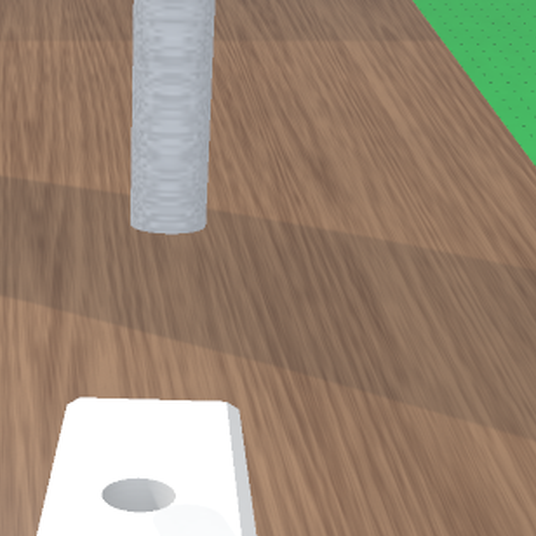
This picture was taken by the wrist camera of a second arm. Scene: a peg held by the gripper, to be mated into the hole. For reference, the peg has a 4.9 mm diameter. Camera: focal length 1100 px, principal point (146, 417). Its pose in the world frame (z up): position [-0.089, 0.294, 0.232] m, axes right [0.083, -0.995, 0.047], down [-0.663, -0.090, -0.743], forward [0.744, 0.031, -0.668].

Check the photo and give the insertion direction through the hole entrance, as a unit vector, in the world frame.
[-0.31, -0.05, -0.95]
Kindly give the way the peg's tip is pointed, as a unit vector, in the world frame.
[-0.31, -0.05, -0.95]
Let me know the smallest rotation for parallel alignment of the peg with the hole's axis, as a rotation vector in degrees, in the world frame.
[0, 0, 0]
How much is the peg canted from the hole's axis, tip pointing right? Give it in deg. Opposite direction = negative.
0
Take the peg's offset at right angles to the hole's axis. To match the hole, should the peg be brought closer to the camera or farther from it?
Closer
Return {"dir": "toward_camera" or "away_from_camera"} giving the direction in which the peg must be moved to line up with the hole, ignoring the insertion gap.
{"dir": "toward_camera"}
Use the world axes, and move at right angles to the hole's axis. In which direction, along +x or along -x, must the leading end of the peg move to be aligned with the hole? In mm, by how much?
3.1 mm -x
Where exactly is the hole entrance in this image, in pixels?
(138, 494)
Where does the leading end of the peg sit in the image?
(168, 224)
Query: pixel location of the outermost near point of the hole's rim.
(137, 512)
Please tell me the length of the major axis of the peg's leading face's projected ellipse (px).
75
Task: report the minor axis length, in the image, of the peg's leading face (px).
18
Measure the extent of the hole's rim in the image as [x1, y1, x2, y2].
[101, 478, 175, 512]
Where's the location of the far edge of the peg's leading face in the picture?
(167, 215)
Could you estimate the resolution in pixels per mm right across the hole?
14.5
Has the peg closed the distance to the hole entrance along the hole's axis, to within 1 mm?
No
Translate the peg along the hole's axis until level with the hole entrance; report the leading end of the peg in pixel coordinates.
(160, 474)
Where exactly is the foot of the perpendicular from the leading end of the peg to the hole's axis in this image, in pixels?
(143, 236)
